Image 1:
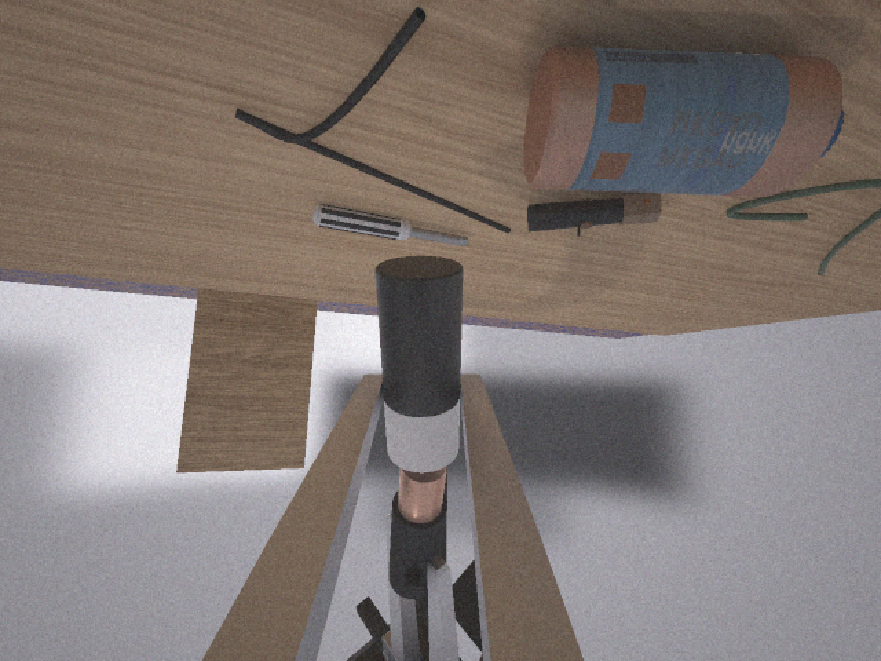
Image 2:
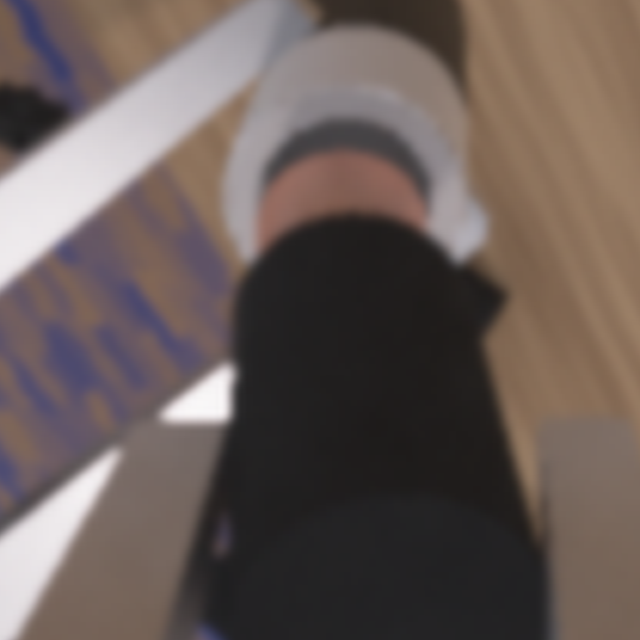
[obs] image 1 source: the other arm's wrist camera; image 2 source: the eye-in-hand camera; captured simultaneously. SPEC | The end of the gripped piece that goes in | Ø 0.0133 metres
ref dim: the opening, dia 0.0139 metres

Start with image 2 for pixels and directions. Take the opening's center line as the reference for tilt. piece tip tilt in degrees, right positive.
-7
